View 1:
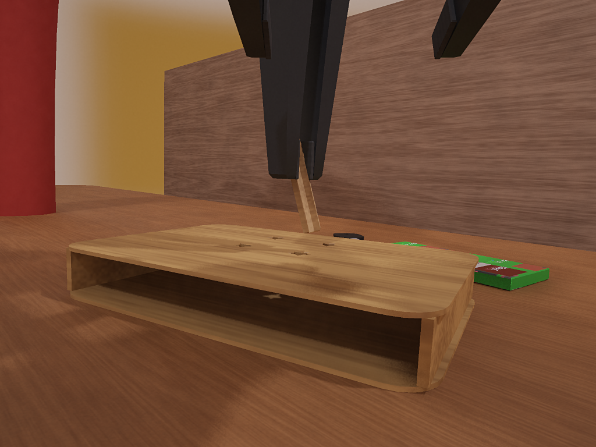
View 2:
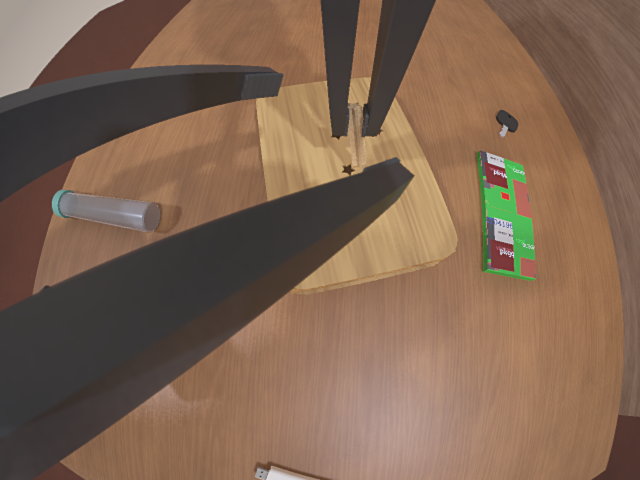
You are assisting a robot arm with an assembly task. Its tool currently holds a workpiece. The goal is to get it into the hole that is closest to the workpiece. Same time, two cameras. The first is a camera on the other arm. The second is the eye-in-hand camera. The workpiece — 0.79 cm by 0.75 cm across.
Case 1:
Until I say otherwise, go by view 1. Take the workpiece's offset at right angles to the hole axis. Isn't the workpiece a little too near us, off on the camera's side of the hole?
No

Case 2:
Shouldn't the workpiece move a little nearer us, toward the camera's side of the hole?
Yes

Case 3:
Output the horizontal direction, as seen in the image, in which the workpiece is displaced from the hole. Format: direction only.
right

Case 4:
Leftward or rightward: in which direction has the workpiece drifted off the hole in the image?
Rightward

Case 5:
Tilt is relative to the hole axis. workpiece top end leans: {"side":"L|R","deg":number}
{"side":"L","deg":15.6}

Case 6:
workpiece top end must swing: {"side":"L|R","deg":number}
{"side":"R","deg":15.6}
